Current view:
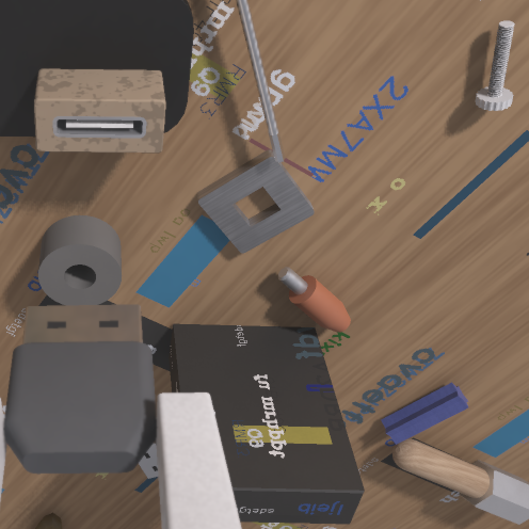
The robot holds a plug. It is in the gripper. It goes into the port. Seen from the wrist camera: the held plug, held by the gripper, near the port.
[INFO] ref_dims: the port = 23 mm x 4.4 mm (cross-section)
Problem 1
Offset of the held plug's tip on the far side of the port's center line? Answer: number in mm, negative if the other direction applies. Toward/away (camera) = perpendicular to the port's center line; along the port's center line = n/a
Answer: 2.0
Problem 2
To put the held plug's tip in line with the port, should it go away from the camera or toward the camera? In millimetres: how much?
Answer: Toward, 2.0 mm
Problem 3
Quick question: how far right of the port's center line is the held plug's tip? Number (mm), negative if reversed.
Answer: -3.0
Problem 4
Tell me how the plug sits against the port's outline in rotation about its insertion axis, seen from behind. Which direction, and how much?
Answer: Counterclockwise, 2 degrees
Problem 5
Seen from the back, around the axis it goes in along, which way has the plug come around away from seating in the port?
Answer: Counterclockwise
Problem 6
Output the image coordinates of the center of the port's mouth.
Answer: (99, 127)
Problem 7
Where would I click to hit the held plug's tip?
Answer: (83, 311)
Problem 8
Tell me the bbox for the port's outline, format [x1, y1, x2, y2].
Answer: [56, 119, 142, 134]
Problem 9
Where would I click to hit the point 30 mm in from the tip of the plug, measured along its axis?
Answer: (80, 434)
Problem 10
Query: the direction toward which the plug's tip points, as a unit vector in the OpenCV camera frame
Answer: [0.00, -0.63, 0.77]
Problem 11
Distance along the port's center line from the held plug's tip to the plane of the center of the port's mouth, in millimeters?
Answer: 70.0 mm
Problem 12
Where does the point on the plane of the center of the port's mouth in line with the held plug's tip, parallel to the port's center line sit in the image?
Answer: (88, 133)
